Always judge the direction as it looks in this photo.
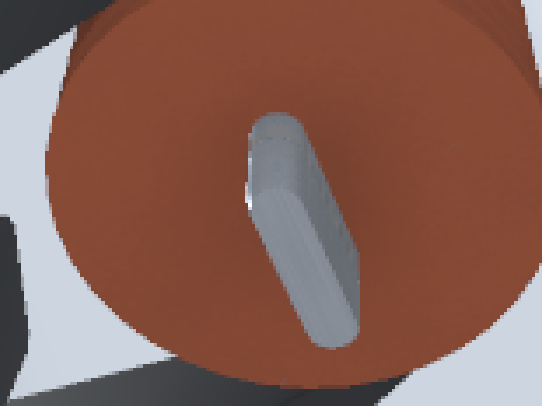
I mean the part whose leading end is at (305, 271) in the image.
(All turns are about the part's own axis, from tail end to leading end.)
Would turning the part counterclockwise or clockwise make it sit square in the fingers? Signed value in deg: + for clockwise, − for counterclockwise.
-14
